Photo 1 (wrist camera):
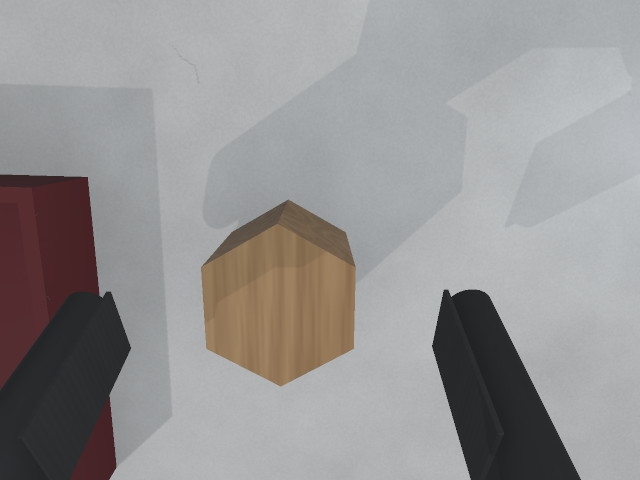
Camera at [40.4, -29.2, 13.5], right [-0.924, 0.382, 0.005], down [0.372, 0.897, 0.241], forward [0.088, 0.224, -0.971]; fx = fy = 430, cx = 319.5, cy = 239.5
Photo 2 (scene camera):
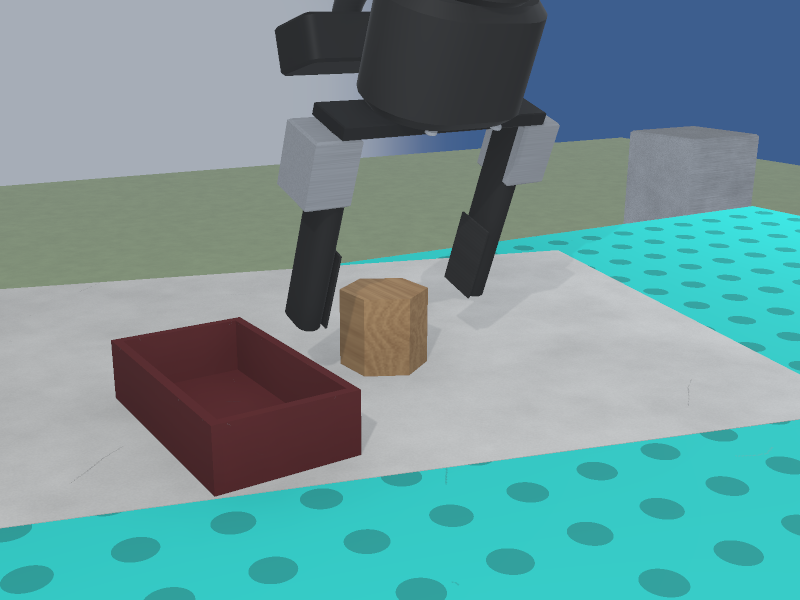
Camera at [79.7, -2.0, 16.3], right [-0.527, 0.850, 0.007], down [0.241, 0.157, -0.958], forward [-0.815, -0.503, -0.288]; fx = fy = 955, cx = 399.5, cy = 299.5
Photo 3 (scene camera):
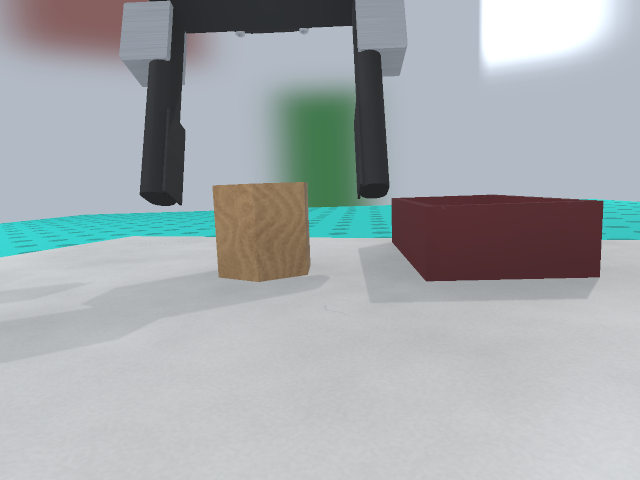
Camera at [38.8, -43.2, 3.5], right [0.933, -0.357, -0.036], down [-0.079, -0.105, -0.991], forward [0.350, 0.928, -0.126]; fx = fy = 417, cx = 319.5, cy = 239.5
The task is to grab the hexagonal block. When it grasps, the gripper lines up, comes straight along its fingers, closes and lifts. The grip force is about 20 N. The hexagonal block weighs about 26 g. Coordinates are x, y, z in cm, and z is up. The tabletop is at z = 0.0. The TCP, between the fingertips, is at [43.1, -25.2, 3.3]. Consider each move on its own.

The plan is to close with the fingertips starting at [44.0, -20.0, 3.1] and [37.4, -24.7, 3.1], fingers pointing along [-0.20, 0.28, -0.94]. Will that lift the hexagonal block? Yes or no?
No

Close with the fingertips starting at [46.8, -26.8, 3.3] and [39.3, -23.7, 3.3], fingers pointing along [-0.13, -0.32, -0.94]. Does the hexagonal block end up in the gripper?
Yes

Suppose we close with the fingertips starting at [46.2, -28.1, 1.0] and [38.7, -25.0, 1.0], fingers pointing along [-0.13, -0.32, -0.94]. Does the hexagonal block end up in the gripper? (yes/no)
yes

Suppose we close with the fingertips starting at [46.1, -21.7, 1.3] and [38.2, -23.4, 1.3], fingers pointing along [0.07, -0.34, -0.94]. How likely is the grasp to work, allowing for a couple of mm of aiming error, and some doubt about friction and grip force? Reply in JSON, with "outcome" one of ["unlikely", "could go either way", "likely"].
{"outcome": "unlikely"}

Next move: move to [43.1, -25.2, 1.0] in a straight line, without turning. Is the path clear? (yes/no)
yes

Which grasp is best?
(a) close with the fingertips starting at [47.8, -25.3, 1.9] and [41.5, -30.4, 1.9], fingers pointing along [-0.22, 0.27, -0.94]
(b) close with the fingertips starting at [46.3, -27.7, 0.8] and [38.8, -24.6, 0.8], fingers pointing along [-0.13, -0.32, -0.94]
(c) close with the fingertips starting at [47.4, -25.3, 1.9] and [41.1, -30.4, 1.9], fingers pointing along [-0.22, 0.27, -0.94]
(b)

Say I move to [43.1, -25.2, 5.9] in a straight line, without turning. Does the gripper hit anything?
No

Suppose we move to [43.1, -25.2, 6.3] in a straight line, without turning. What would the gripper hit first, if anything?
Nothing

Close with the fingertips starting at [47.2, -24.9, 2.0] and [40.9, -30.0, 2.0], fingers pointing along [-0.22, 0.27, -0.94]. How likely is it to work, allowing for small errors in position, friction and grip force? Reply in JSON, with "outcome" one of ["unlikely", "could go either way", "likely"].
{"outcome": "unlikely"}

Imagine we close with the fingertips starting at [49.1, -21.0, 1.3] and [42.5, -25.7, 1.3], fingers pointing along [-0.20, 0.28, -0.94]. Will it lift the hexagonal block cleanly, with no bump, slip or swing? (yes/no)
no

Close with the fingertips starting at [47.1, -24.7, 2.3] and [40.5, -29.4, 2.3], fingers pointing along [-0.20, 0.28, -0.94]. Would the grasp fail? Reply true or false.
false

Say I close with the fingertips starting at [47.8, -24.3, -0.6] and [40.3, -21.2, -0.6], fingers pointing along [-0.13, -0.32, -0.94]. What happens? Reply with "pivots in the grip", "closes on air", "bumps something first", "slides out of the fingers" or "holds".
bumps something first

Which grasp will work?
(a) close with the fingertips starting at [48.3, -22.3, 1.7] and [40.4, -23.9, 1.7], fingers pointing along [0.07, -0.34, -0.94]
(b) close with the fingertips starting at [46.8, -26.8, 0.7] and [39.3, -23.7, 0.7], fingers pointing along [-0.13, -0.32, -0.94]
(b)
